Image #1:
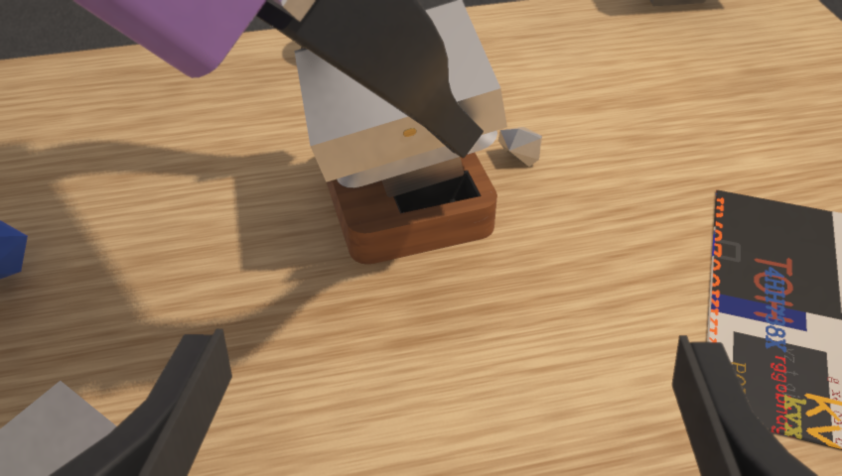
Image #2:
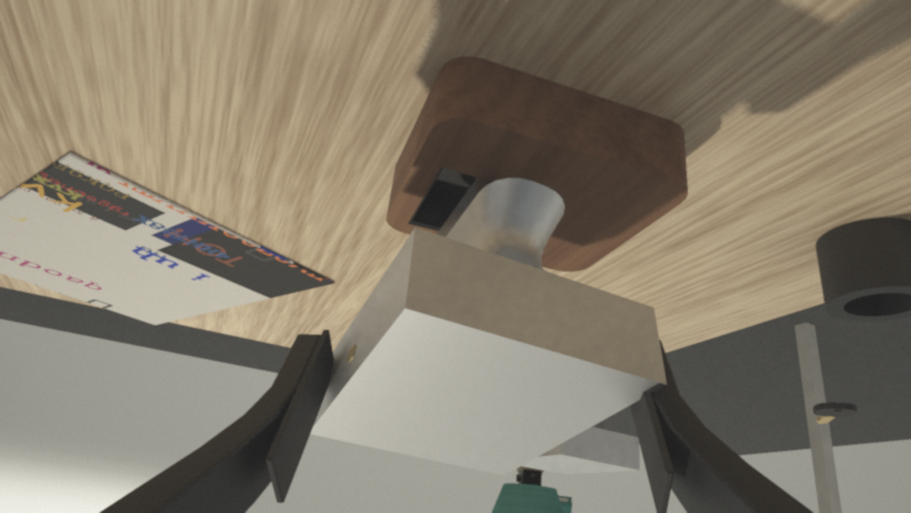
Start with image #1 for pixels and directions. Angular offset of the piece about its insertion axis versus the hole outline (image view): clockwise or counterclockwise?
clockwise

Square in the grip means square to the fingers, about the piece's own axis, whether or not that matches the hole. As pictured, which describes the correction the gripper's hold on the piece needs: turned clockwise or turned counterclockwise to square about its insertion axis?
It needs to be turned counterclockwise.

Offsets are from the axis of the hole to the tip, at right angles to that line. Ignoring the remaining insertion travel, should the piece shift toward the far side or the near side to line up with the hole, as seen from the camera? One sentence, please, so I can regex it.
It should shift toward the near side.

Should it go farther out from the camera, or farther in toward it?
Farther in toward the camera, 4 mm.

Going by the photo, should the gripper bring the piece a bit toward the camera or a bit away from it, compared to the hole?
A bit toward the camera, 4 mm.

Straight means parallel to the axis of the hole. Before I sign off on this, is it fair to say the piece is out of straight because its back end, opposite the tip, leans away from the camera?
No

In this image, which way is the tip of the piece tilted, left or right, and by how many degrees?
Right, 12 degrees

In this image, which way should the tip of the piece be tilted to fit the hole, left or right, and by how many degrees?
Left, 12 degrees

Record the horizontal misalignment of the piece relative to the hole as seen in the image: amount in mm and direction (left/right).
4 mm left

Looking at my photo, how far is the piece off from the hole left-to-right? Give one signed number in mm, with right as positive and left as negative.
-4 mm

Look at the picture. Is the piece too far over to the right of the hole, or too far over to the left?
left
